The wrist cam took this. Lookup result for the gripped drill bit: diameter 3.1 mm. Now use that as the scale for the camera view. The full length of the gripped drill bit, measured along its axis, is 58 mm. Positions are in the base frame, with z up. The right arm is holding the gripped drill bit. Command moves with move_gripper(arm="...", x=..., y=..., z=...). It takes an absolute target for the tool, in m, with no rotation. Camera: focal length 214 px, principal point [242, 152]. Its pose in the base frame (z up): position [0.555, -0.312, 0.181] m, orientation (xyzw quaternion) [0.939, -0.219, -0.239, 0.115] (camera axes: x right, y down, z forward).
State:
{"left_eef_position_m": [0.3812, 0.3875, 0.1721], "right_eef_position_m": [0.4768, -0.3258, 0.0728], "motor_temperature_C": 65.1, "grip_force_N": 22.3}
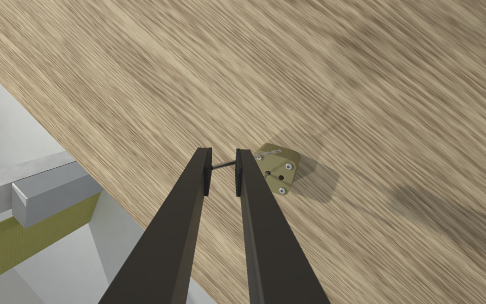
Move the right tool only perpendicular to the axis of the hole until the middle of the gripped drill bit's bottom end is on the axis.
move_gripper(arm="right", x=0.4627, y=-0.3494, z=0.0728)

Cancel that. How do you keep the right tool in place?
move_gripper(arm="right", x=0.4768, y=-0.3258, z=0.0728)
